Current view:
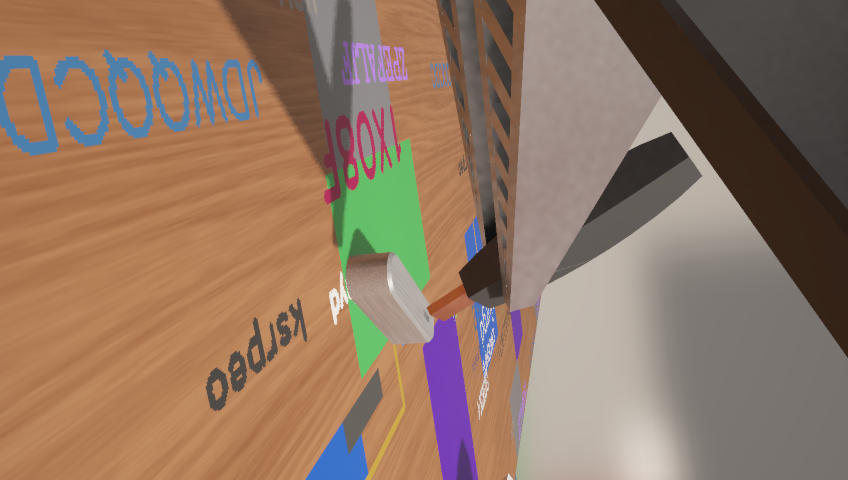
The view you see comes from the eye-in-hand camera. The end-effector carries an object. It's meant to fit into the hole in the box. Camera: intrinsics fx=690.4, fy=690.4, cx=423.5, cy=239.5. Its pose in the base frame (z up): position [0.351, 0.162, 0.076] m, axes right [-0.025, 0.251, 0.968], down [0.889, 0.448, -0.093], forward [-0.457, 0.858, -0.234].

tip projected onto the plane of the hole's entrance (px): (369, 319)
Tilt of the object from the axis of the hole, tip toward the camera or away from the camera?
away
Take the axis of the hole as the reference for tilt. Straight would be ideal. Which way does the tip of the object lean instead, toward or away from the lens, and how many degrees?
Away from the lens, 13.9°
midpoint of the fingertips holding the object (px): (507, 274)
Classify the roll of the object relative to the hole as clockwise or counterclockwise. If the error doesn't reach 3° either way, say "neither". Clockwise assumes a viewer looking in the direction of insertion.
neither
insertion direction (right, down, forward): [-0.97, 0.09, 0.23]
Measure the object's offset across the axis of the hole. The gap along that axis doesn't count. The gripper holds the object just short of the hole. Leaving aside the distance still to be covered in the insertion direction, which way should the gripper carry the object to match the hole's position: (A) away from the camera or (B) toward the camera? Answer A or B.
A
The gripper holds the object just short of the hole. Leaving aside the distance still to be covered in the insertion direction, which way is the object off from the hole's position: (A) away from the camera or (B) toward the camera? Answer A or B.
B
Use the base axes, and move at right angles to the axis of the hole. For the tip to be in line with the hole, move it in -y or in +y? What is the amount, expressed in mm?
+y, 51.5 mm
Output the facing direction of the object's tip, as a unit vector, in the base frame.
[0.33, 0.36, -0.87]
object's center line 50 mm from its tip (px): (628, 191)
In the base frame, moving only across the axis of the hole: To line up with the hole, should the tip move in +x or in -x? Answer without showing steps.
-x
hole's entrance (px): (426, 316)
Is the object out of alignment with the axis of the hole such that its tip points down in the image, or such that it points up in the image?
down
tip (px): (436, 315)
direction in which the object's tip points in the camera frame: [-0.76, 0.53, 0.37]
